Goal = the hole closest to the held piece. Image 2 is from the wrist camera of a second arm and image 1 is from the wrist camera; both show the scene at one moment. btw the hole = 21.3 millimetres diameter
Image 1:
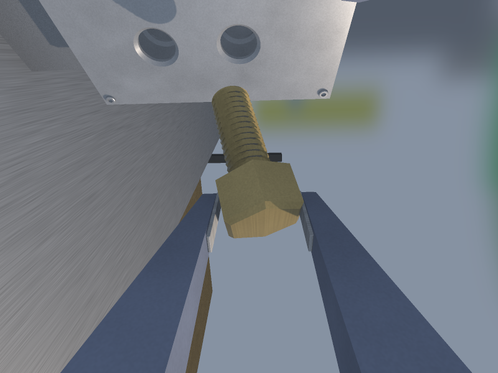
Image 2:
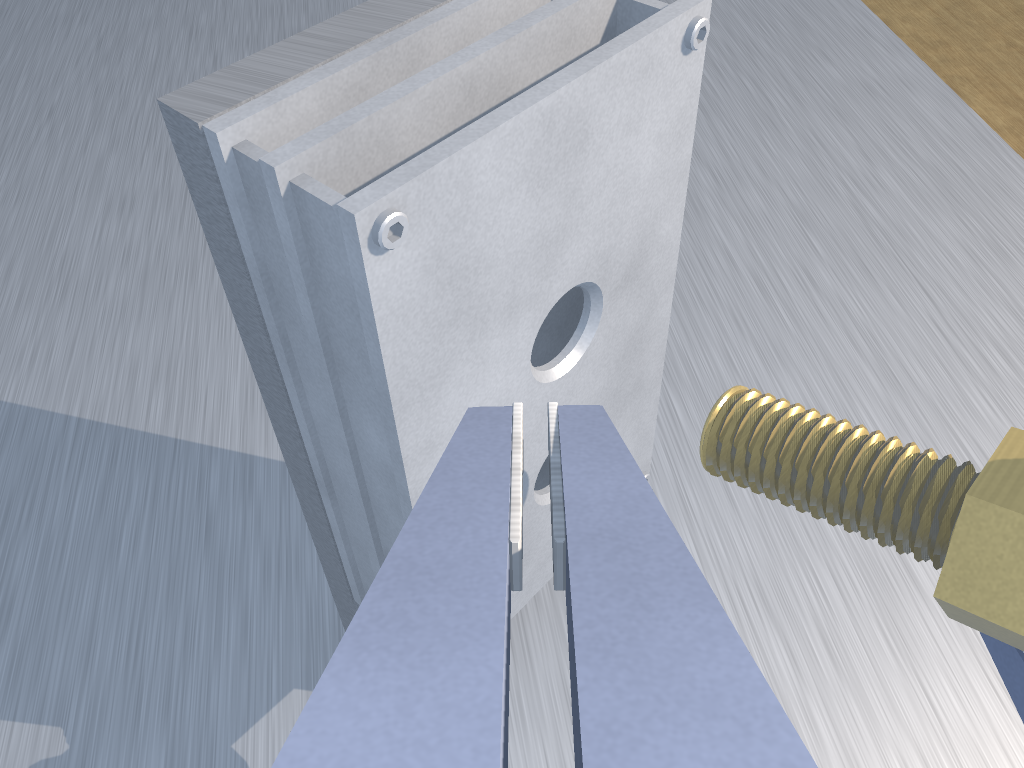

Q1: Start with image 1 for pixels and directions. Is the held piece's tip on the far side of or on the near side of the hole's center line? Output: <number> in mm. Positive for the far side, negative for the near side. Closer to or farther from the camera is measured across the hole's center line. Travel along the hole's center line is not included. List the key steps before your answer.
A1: Image 1: tip at (230, 99), hole at (238, 45)
Image 2: tip at (724, 428), hole at (567, 333)
Let g be the gap along the axis, d the offset away from image 1's camera, and s the offset to the right in image 1
s ≈ -3.6 mm
In image 1 it looks 25.4 mm out along the axis: 0.58 g + 0.82 d + 0.01 s = 25.4
In image 2 it looks 37.8 mm out along the axis: 0.89 g + 0.32 d - 0.32 s = 37.8
Solving: g = 40.3 mm, d = 2.5 mm
=> 2.5

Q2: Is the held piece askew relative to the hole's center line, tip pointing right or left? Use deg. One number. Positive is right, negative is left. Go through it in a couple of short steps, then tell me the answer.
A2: Tip at (230, 99)
50 mm back along its center line: (253, 182)
If it were straight, that would be at (226, 184)
The difference has a component of 27.1 px right
At about 2.31 px/mm, that's 27.1 / 2.31 = 11.7 mm
Its back end leans asin(11.7 / 50) = 14° that way, so its tip points left
=> -14

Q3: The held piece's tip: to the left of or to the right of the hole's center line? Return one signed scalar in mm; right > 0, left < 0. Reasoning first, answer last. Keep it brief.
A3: Tip at (230, 99), hole at (238, 45)
Gap along the axis ≈ 40.2 mm
Pushed straight in, it lands at (232, 49)
Its miss has a component of 6.3 px left
Scale that way ≈ 1.74 px/mm
Offset = 6.3 / 1.74 = 3.6 mm
=> -3.6
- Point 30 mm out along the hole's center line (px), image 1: (237, 82)
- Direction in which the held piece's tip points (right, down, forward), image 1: [-0.23, -0.86, 0.46]
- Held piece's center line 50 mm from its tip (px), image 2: (978, 524)
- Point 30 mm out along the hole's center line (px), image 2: (679, 398)
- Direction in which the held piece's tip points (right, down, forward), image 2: [-0.71, -0.30, 0.63]
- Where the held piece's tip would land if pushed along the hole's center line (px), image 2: (574, 340)

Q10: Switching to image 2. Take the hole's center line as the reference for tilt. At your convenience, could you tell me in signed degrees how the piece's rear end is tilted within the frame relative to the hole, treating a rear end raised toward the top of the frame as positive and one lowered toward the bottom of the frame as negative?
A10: +9°
